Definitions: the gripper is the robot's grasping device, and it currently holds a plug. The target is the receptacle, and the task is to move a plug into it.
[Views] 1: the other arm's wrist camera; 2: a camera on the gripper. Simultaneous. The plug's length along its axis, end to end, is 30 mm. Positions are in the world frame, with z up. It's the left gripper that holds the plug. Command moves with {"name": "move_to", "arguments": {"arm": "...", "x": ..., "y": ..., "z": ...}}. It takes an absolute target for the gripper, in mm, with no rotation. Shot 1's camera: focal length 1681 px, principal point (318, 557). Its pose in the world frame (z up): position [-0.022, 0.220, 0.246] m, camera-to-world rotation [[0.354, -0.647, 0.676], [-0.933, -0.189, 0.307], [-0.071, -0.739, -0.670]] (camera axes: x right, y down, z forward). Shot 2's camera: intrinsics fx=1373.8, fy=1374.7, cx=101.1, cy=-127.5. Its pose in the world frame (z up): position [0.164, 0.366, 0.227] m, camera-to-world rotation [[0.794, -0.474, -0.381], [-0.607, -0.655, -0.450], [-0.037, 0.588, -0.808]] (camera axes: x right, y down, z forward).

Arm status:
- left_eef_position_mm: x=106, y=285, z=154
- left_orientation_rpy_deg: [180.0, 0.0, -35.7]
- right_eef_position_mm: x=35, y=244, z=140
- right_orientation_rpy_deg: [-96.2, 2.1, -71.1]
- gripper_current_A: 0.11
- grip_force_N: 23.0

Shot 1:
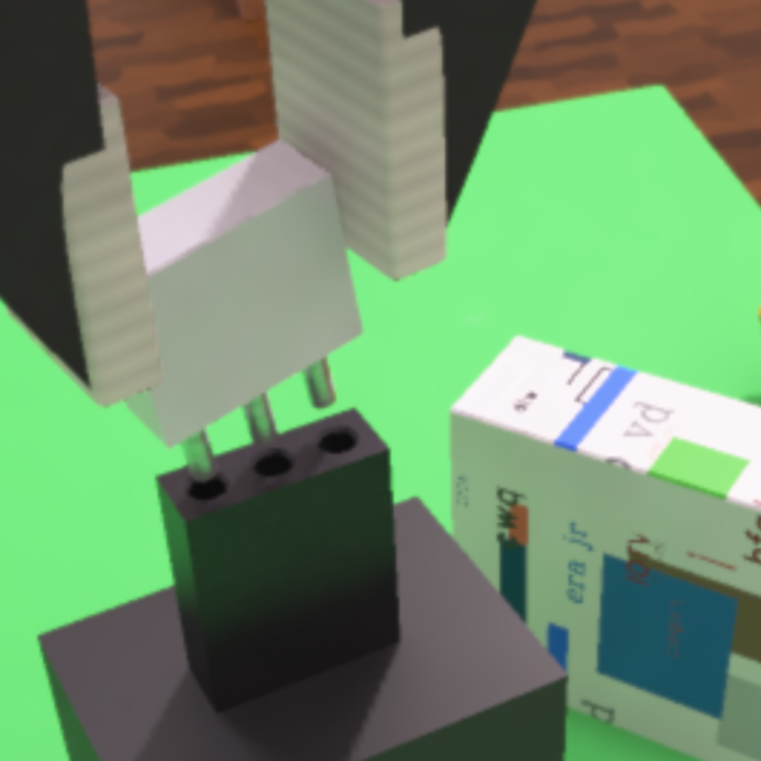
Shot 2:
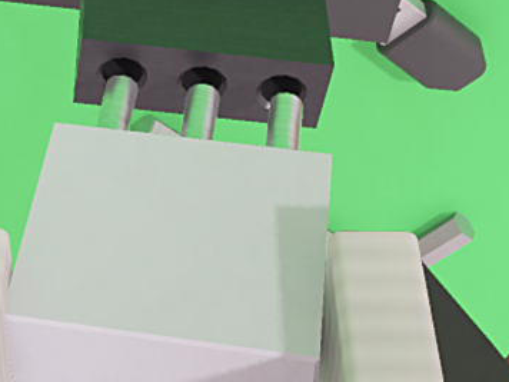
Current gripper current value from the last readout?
0.11 A

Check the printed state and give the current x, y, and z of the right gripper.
x=35, y=244, z=140

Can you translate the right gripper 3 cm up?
{"name": "move_to", "arguments": {"arm": "right", "x": 35, "y": 244, "z": 170}}

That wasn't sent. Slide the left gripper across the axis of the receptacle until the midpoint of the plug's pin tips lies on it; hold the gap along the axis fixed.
{"name": "move_to", "arguments": {"arm": "left", "x": 105, "y": 284, "z": 154}}
